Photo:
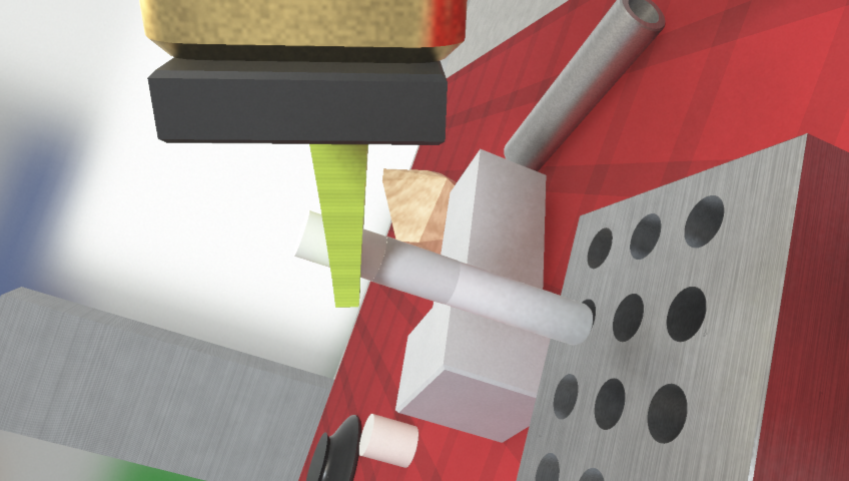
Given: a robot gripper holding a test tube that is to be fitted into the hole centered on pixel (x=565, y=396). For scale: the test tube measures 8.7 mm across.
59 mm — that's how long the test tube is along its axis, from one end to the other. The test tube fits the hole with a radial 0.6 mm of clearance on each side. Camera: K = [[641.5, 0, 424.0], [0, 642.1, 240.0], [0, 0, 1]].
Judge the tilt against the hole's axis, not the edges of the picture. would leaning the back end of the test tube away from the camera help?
yes
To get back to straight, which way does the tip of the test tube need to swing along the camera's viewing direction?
Toward the camera
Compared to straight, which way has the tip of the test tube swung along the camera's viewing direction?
Away from the camera
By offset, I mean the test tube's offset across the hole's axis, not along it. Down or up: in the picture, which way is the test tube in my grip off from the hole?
up
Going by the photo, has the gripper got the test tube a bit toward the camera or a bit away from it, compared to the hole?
A bit toward the camera, 7.8 mm.
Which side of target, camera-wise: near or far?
Near.
